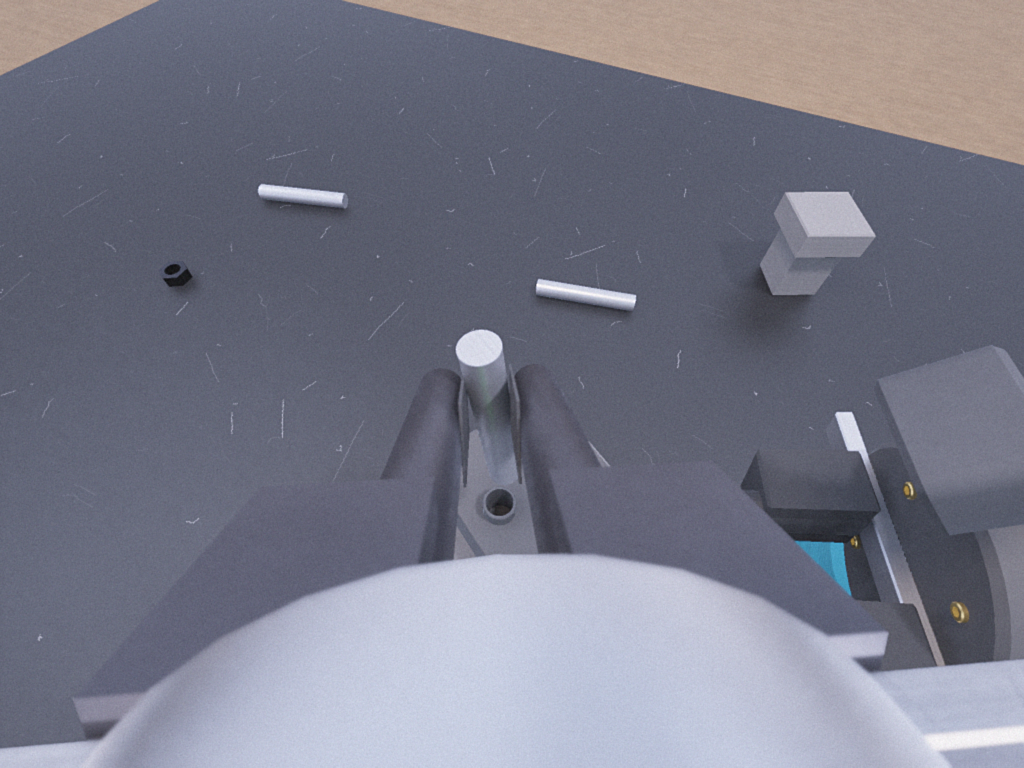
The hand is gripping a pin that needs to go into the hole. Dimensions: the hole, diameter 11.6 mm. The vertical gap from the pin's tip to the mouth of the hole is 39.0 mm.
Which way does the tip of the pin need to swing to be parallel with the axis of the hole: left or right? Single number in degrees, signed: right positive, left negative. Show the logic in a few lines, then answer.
Tip at [504, 470]
50 mm back along its center line: [487, 387]
If it were straight, that would be at [505, 393]
The difference has a component of 17.7 px left
At about 3.79 px/mm, that's 17.7 / 3.79 = 4.7 mm
Its tail end leans asin(4.7 / 50) = 5° that way, so its tip points right
Answer: -5
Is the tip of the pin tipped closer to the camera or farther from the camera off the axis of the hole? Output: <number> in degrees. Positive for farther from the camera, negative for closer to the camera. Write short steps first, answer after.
Tip at [504, 470]
50 mm back along its center line: [487, 387]
If it were straight, that would be at [505, 393]
The difference has a component of 7.0 px farther from the camera
At about 3.2 px/mm, that's 7.0 / 3.2 = 2.2 mm
Its tail end leans asin(2.2 / 50) = 3° that way, so its tip points closer to the camera
Answer: -3
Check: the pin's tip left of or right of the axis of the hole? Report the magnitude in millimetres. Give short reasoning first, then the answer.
Tip at [504, 470], hole at [499, 502]
Gap along the axis ≈ 39.0 mm
Pushed straight in, it lands at [504, 508]
Its miss has a component of 4.9 px right
Scale that way ≈ 2.44 px/mm
Offset = 4.9 / 2.44 = 2.0 mm
Answer: right, 2.0 mm
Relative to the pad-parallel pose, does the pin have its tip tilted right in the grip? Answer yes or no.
yes
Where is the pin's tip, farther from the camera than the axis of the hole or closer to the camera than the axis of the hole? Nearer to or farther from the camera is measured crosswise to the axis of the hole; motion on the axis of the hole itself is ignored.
closer
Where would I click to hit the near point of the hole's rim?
[499, 516]
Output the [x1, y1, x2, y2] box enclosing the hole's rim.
[485, 488, 513, 516]
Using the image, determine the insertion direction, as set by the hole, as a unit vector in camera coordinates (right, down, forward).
[-0.03, 0.56, 0.83]
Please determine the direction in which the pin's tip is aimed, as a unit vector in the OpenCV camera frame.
[0.07, 0.59, 0.81]
